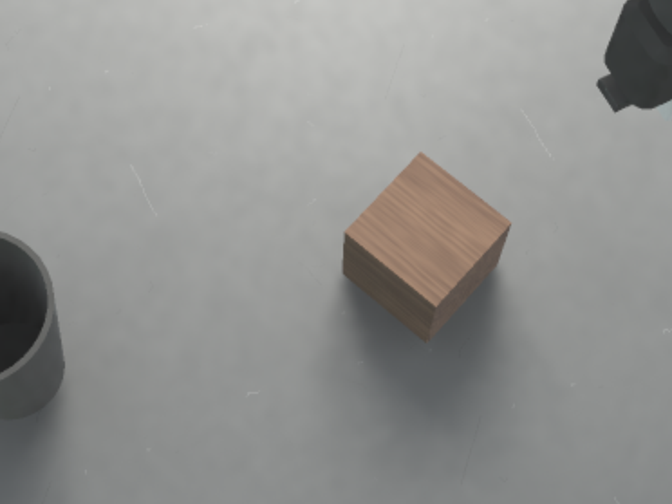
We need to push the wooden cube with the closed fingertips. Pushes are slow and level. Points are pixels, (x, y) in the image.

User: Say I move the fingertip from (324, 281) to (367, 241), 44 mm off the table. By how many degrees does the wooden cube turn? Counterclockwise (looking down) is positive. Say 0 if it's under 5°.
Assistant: -16
